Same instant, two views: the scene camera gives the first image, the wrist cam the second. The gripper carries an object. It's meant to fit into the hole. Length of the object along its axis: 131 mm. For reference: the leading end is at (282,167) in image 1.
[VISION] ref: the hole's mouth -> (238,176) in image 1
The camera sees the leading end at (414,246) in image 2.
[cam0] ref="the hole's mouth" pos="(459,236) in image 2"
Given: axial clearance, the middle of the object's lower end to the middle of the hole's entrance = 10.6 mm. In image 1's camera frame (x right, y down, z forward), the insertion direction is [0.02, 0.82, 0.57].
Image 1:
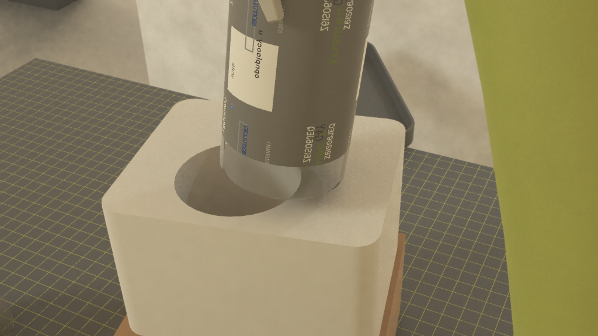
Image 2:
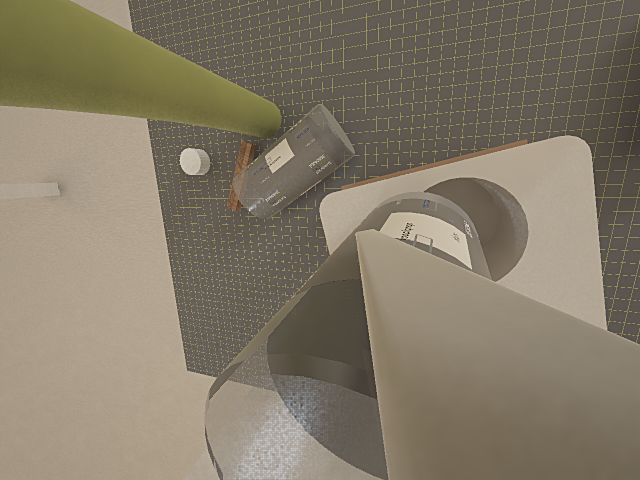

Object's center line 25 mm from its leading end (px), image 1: (287,123)
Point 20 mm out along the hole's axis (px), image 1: (235,145)
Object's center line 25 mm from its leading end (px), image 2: (410,264)
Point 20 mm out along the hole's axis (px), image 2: (465,244)
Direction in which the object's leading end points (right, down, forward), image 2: [0.39, -0.34, 0.86]
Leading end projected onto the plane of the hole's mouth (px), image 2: (414,242)
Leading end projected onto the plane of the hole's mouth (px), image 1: (283,183)
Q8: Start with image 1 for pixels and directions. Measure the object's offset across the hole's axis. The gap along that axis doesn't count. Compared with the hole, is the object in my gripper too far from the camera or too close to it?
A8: It's too close to the camera.
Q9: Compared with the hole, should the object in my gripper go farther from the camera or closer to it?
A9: It should go farther from the camera.
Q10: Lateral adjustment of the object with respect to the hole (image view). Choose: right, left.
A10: Left
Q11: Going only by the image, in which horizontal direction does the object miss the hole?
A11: Rightward
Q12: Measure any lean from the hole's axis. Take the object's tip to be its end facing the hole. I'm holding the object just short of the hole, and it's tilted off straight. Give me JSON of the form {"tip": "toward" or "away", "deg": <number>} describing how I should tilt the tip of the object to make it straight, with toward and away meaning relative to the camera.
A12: {"tip": "away", "deg": 3}
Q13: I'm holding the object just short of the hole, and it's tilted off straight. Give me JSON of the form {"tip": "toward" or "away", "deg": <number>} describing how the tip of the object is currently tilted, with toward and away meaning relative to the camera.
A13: {"tip": "toward", "deg": 3}
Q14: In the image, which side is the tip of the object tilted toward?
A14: Left
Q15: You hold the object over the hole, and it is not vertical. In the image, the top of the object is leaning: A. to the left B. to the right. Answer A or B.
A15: B
